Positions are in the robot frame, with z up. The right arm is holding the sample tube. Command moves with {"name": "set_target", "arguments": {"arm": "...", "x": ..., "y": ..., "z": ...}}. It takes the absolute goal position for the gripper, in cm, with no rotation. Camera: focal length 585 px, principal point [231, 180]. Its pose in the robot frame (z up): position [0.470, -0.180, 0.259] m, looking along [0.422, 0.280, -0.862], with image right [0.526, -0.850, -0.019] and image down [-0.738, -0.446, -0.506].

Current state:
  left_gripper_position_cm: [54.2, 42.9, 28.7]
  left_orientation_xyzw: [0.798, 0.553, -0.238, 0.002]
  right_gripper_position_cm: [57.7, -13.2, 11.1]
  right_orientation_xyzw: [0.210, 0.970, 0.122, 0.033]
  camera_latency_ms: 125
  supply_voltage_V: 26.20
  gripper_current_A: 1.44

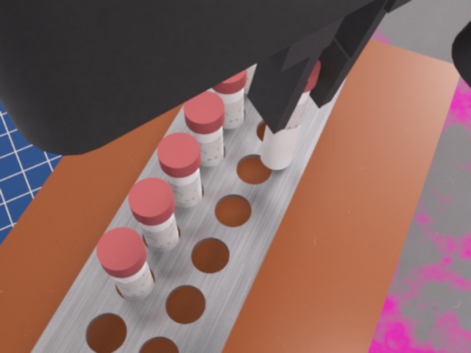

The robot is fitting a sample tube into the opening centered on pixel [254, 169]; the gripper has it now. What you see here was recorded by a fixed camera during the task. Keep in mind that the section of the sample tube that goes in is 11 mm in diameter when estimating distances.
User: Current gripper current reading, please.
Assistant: 1.44 A
